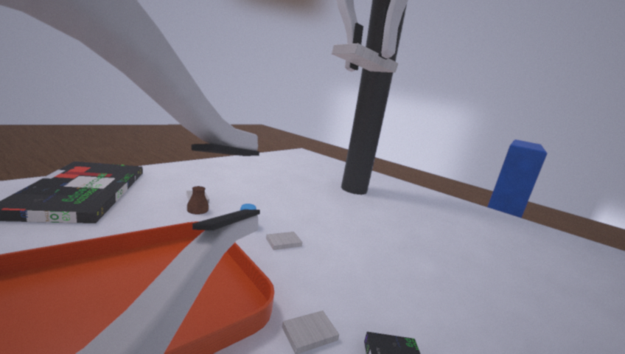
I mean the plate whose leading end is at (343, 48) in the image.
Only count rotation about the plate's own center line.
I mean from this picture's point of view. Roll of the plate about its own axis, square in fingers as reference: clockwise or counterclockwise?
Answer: Clockwise
